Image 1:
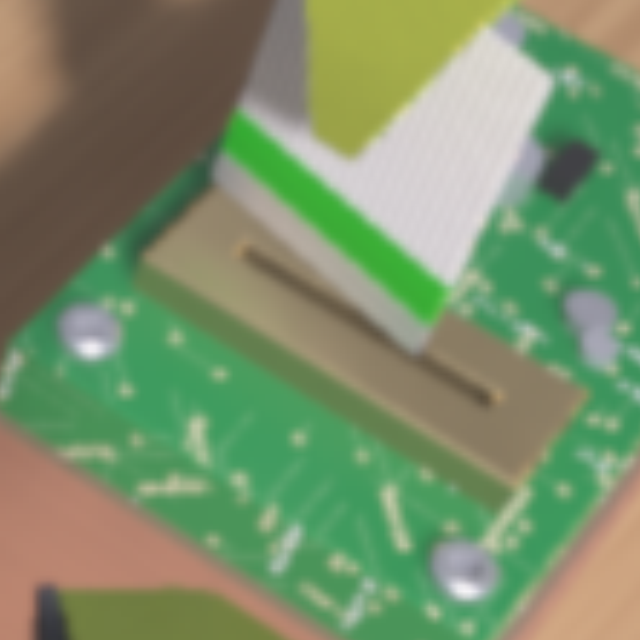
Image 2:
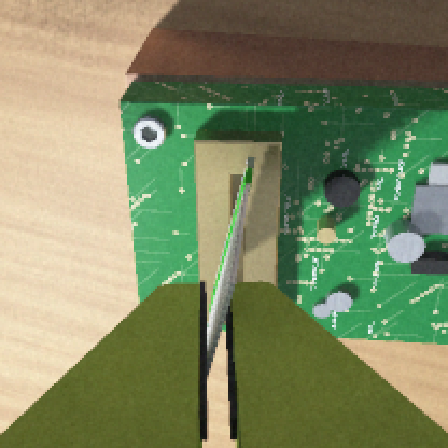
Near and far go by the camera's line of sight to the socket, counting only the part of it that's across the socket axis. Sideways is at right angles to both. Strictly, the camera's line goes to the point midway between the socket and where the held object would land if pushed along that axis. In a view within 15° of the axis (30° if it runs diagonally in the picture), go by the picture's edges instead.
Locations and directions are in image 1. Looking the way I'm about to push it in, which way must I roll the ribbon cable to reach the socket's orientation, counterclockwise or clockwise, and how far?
Counterclockwise, 13°.
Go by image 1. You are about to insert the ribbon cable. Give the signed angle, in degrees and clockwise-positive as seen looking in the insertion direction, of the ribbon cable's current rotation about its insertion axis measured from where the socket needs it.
+13°
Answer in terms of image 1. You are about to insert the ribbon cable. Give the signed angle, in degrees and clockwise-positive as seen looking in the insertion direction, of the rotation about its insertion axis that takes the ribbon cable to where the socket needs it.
-13°
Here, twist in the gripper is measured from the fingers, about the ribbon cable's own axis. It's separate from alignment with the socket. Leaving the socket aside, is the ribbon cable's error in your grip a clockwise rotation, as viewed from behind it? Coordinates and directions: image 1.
Yes
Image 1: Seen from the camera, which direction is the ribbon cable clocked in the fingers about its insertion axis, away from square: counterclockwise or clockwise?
clockwise
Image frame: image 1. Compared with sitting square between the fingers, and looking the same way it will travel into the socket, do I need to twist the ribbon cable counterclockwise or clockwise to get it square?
counterclockwise
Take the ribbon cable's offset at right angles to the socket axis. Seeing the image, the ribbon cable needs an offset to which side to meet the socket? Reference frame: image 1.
The right
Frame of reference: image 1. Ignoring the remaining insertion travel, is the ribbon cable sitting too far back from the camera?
Yes.
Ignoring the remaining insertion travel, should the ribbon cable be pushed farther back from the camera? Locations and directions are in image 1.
No.
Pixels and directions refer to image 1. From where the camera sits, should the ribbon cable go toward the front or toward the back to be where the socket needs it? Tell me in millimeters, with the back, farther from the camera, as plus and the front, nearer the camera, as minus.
-1.2 mm
